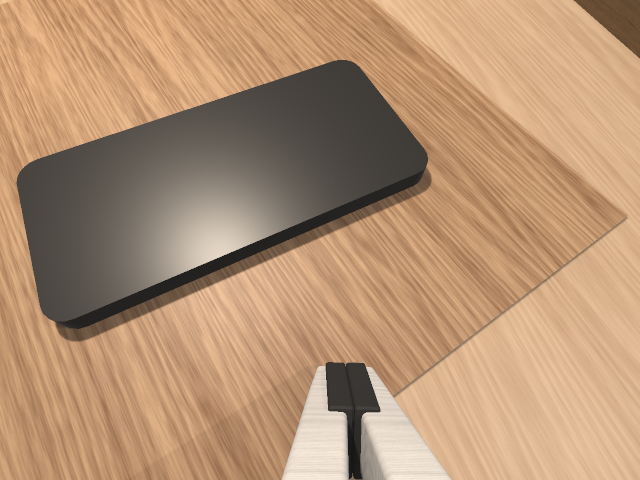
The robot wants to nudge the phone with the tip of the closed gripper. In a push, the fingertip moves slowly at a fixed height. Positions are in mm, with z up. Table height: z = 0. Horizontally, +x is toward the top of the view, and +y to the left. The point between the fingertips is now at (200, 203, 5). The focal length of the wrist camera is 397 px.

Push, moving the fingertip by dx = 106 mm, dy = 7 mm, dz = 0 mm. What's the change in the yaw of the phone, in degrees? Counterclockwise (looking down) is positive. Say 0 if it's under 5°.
30

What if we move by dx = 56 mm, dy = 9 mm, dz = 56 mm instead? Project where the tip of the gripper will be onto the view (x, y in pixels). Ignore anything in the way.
(318, 136)
